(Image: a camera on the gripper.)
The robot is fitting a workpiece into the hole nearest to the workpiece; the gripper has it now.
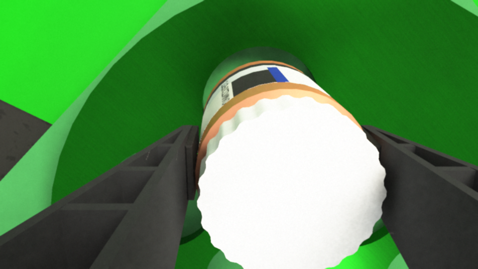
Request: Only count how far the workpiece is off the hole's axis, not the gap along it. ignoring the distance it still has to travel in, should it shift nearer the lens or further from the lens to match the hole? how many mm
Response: nearer the lens, 2 mm
